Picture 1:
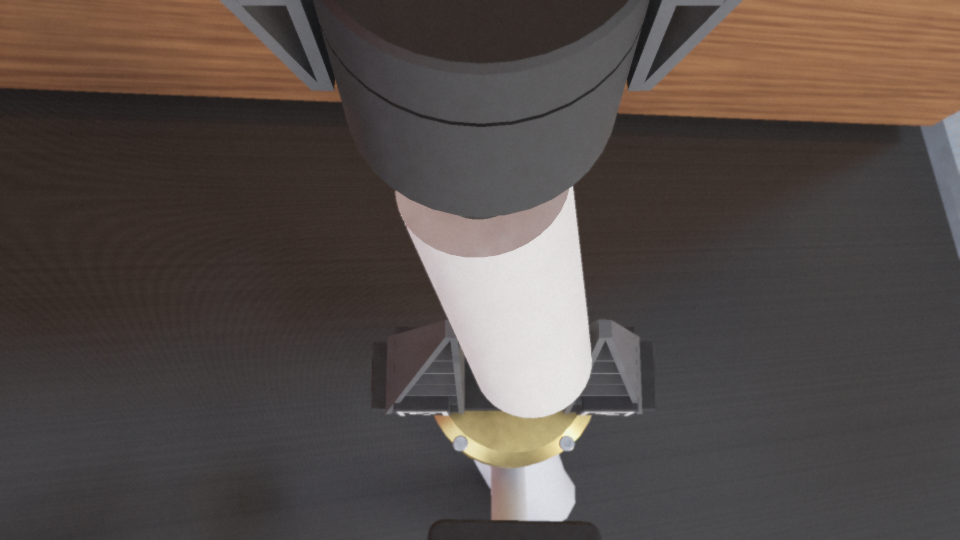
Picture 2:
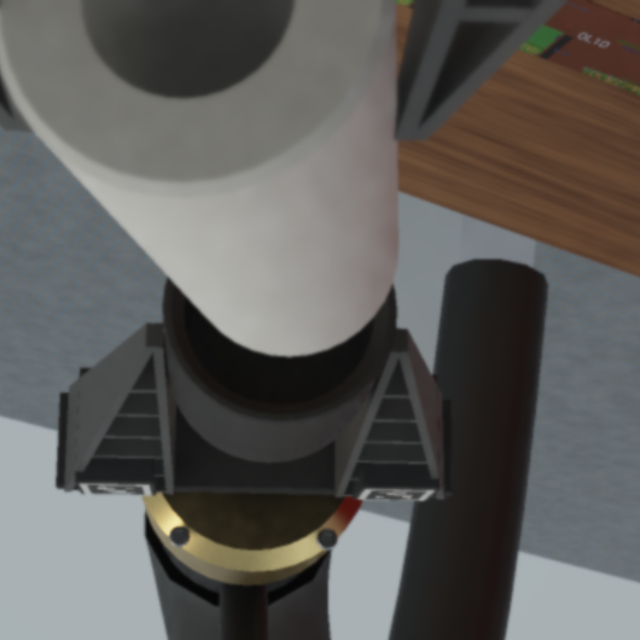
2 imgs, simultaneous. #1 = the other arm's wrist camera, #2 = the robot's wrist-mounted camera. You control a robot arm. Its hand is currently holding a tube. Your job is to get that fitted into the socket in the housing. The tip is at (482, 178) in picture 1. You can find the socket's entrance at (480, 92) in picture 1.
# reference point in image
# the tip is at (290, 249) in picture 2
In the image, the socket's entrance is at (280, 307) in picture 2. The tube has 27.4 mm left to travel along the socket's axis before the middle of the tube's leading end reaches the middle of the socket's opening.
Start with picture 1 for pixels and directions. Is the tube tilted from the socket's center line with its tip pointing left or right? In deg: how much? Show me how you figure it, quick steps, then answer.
Tip at (482, 178)
50 mm back along its center line: (516, 303)
If it were straight, that would be at (481, 277)
The difference has a component of 34.8 px right
At about 4.66 px/mm, that's 34.8 / 4.66 = 7.5 mm
Its rear end leans asin(7.5 / 50) = 9° that way, so its tip points left
Answer: 9 degrees left
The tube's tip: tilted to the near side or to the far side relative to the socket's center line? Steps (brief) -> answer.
Tip at (482, 178)
50 mm back along its center line: (516, 303)
If it were straight, that would be at (481, 277)
The difference has a component of 27.3 px to the near side
At about 4.43 px/mm, that's 27.3 / 4.43 = 6.2 mm
Its rear end leans asin(6.2 / 50) = 7° that way, so its tip points to the far side
Answer: far side
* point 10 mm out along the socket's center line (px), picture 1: (480, 127)
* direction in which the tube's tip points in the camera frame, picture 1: [-0.15, -0.44, -0.88]
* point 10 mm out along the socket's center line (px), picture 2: (284, 288)
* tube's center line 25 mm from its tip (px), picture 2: (271, 203)
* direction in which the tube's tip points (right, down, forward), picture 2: [0.13, 0.11, 0.98]
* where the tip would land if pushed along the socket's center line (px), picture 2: (278, 307)
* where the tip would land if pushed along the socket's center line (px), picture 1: (482, 92)
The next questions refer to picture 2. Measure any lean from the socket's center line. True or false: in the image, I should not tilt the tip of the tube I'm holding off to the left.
False
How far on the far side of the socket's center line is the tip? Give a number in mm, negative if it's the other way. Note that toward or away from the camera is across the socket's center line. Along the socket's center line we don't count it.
0.0
